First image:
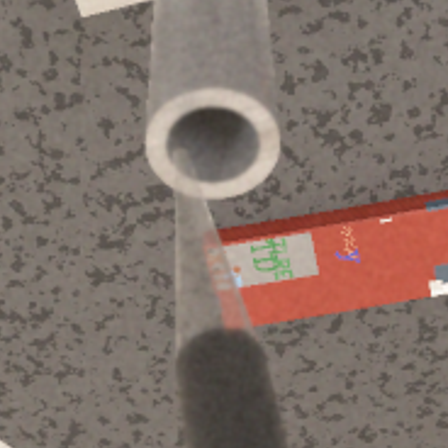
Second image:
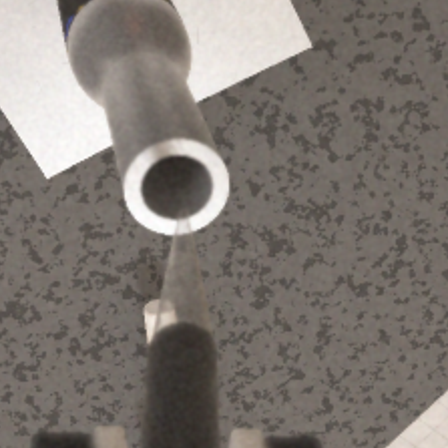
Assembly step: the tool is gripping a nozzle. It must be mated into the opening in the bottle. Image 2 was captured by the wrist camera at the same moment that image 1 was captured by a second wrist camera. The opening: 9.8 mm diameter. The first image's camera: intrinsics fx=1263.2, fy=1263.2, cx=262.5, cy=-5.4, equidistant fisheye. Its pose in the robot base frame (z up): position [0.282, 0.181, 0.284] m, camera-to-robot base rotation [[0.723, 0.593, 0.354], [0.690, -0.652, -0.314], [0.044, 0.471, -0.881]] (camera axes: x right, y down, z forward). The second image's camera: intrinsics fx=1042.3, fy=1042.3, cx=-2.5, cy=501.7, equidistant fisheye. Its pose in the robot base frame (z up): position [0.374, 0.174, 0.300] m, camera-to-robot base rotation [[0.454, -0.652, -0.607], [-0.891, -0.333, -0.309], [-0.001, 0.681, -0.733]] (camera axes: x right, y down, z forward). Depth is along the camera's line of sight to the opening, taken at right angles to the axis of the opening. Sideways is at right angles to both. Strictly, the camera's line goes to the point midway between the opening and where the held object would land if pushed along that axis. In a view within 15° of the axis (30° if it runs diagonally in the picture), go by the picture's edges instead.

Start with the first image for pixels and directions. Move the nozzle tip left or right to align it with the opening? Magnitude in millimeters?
3.3 mm right

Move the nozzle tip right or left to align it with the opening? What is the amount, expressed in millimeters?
3.3 mm right

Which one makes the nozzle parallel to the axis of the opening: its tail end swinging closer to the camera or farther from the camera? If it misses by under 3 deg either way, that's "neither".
Farther

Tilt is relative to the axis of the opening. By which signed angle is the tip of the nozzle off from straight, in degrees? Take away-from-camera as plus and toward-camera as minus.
+7.7°

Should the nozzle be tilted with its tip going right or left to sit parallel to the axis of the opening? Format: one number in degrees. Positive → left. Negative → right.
-5.5

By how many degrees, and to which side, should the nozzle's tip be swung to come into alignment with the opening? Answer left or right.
5.5 degrees, right
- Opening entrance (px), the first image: (212, 145)
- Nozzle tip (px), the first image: (180, 153)
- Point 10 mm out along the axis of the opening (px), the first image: (214, 204)
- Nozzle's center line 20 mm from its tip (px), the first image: (200, 257)
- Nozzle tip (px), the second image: (183, 213)
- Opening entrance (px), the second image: (177, 187)
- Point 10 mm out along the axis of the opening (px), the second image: (188, 223)
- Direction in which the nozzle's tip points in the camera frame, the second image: [0.15, -0.63, 0.76]
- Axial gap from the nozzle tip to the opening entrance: 1.2 mm
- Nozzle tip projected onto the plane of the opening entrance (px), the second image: (182, 209)
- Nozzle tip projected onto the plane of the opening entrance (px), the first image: (180, 146)
